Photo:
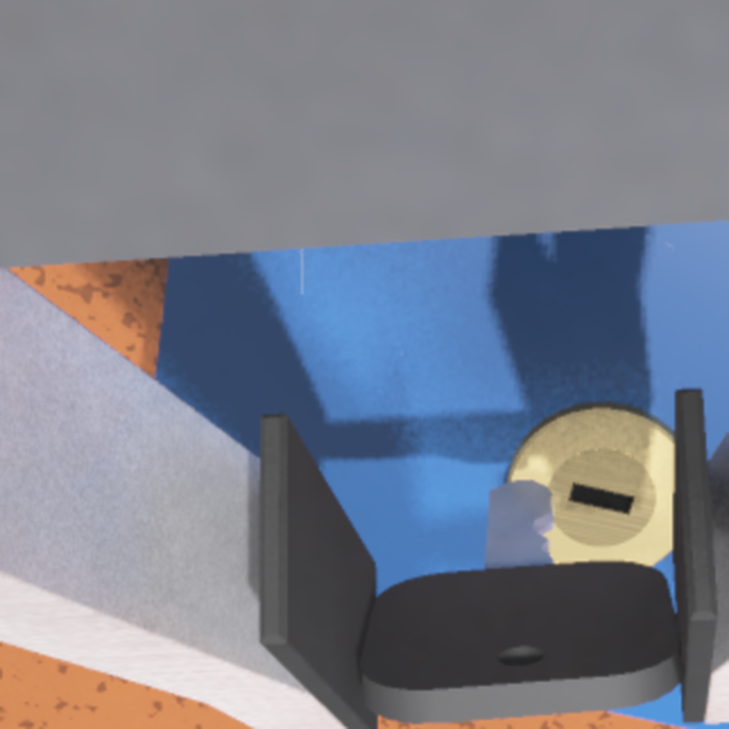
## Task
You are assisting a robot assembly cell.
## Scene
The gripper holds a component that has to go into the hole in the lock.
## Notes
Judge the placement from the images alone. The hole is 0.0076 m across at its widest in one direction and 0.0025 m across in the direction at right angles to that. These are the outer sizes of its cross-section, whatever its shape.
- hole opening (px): [601, 498]
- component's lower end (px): [522, 488]
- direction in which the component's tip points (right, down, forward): [-0.03, -0.40, 0.92]
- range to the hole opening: 18.9 cm
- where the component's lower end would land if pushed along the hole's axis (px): [524, 456]
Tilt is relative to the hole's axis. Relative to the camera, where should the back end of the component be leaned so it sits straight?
Away from the camera
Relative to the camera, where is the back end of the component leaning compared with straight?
Toward the camera
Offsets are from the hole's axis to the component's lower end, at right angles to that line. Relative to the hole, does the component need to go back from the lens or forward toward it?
Back from the lens, 5 mm.
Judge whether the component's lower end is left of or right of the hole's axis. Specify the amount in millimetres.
left, 9 mm
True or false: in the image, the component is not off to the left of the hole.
False
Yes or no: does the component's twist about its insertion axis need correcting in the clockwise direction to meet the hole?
Yes
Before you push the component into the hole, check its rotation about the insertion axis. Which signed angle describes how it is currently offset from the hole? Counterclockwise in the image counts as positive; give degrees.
+18°
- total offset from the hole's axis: 11 mm
